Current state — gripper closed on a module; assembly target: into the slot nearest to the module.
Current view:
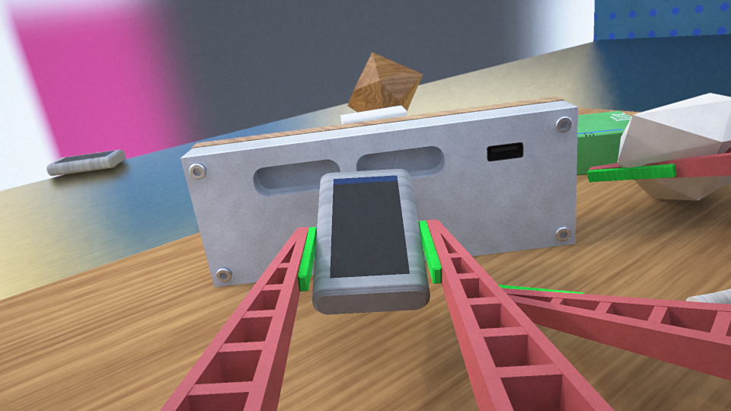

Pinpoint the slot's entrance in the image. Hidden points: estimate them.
[400, 165]
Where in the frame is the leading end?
[365, 180]
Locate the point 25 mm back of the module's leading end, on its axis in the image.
[367, 227]
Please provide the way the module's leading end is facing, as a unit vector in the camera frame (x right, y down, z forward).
[-0.03, -0.63, 0.78]
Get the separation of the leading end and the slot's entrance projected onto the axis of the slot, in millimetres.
12.9
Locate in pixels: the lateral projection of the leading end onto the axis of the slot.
[403, 175]
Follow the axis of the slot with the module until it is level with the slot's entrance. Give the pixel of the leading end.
[365, 169]
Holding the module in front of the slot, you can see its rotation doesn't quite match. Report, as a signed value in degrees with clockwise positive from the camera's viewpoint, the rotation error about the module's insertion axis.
+3.9 degrees
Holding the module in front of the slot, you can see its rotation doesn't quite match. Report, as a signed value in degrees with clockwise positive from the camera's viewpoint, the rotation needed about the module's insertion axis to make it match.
-3.9 degrees
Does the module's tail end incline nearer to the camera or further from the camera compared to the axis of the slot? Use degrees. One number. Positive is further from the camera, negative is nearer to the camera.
18.1
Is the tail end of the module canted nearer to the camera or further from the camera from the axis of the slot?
further
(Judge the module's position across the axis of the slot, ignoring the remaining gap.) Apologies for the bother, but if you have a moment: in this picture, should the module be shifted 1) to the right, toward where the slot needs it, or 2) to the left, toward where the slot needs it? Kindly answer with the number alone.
1
